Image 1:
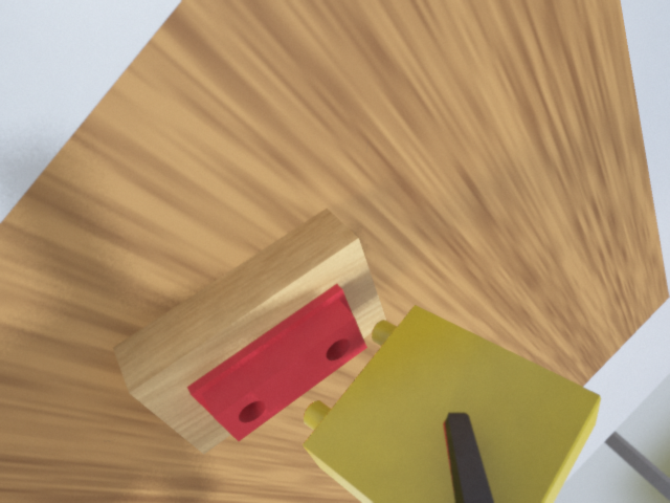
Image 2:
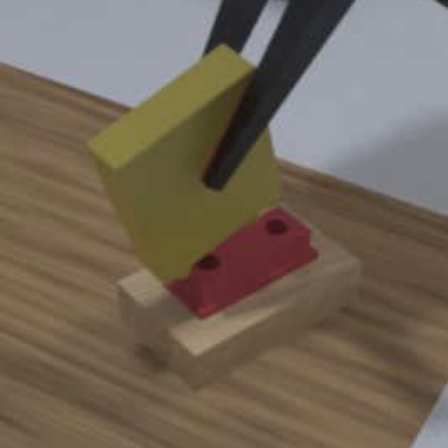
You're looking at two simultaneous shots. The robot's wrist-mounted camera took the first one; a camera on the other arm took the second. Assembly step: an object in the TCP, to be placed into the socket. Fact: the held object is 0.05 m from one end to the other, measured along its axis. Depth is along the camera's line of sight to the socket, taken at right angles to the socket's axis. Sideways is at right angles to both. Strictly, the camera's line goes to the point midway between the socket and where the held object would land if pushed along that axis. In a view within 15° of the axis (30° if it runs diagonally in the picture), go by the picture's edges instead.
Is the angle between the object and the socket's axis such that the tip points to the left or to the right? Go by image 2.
right
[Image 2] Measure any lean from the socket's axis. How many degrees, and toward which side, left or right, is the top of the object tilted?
12 degrees, left
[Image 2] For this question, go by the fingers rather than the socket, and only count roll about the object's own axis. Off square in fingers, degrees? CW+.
-12°
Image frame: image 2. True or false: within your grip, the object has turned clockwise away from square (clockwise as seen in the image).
False
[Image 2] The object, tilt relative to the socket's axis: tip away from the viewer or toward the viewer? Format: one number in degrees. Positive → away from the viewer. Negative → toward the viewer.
+12
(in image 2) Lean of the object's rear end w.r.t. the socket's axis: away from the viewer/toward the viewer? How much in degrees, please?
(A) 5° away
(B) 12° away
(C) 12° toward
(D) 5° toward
C
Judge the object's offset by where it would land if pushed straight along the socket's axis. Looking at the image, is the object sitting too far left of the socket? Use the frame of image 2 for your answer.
Yes
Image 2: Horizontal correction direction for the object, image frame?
right
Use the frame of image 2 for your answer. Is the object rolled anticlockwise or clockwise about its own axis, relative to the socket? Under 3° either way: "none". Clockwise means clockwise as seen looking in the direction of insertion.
none
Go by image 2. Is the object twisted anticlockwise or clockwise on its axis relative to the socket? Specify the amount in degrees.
1° clockwise
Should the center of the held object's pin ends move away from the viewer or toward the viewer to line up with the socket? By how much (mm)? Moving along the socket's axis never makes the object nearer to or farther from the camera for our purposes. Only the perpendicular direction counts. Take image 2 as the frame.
8 mm away
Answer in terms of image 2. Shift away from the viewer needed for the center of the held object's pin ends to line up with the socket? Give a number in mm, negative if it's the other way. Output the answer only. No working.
+8
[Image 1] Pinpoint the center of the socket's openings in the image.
(296, 380)
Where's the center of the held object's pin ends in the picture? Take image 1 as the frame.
(345, 368)
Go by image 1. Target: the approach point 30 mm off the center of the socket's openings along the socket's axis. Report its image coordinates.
(364, 481)
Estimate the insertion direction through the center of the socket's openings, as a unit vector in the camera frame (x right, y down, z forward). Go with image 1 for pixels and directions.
[-0.52, -0.54, 0.66]
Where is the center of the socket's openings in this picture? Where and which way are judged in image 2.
(242, 244)
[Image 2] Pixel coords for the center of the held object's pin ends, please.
(216, 244)
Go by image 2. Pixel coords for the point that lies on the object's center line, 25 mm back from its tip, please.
(195, 181)
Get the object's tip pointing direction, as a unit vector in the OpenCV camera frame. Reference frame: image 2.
[0.19, 0.46, 0.87]
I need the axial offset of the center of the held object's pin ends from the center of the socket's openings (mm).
7
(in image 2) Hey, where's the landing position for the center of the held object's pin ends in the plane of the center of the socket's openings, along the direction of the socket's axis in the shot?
(215, 263)
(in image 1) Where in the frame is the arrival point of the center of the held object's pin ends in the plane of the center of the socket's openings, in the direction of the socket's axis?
(331, 350)
